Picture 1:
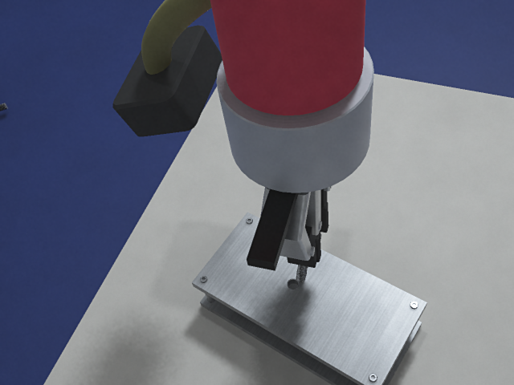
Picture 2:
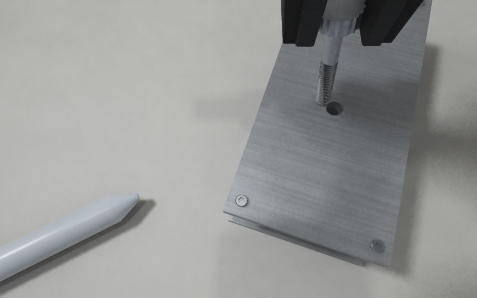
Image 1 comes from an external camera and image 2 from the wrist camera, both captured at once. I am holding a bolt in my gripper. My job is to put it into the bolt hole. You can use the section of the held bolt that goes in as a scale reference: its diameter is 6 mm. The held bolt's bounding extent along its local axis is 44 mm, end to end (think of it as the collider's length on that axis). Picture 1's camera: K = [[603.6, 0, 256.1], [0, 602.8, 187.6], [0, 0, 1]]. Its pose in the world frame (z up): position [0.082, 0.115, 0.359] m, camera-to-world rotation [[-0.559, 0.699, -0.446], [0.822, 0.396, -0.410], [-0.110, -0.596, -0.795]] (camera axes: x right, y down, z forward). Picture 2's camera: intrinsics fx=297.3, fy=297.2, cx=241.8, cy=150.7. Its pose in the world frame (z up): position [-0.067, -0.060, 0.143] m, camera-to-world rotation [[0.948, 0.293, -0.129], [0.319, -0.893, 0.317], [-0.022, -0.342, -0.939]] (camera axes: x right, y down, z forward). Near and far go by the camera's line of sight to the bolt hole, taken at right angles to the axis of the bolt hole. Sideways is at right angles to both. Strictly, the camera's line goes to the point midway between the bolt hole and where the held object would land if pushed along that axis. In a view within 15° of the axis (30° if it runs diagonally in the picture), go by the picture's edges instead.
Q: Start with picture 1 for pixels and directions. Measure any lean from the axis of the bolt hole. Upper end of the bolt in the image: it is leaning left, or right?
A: right
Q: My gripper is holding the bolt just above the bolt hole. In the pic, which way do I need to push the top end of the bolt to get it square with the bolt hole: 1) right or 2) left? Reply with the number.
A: 2
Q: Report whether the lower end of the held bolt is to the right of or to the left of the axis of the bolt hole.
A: Right
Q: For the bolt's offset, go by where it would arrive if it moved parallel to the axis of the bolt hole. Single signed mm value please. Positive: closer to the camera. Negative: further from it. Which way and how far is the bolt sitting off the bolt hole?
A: -3.0
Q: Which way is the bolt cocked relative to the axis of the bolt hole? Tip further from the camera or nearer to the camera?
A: Nearer
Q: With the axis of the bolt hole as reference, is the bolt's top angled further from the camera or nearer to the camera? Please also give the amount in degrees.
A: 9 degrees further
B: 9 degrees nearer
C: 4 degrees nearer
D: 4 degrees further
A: D
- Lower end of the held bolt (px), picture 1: (300, 278)
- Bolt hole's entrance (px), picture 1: (293, 283)
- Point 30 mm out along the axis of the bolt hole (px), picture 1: (289, 259)
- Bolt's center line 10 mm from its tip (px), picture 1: (302, 268)
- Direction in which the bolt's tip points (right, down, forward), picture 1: [-0.04, 0.66, 0.75]
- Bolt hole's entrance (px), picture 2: (334, 107)
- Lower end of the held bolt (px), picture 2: (322, 99)
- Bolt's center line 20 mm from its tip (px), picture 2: (328, 65)
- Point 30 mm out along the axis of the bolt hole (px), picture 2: (359, 62)
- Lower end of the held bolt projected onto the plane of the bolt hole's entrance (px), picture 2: (322, 99)
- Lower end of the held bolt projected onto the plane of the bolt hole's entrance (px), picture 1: (300, 278)
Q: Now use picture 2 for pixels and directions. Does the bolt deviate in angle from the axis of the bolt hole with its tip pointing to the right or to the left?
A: Right
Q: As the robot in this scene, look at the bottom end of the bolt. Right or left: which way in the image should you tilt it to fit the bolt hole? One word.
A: left
